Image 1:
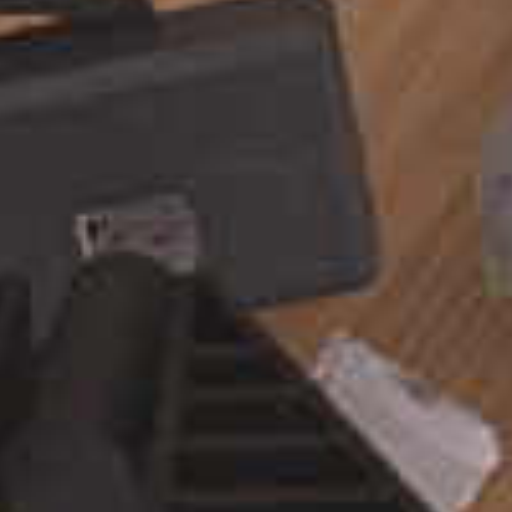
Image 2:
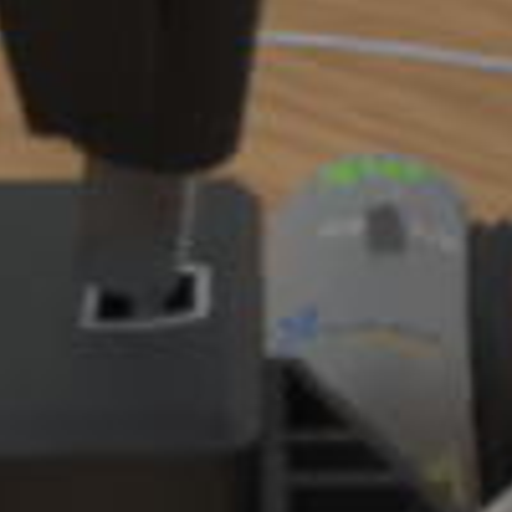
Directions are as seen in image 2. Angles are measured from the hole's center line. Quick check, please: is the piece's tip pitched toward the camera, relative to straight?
No
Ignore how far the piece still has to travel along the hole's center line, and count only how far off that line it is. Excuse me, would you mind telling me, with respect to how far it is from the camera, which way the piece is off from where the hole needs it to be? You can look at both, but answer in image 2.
Too far from the camera
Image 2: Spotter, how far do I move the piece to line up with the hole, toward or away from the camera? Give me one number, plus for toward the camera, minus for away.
+1.9 mm
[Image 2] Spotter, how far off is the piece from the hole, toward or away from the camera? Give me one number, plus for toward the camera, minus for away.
-1.9 mm
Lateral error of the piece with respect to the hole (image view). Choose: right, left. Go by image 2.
Left
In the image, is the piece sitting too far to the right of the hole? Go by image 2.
No
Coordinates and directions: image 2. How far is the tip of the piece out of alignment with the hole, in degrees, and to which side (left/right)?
8 degrees, left
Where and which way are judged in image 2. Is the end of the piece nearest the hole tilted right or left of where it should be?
left
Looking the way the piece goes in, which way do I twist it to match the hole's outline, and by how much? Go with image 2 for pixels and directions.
Counterclockwise, 10°
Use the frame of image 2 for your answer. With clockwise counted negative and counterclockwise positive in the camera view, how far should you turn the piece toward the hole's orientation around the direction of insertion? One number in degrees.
+10°
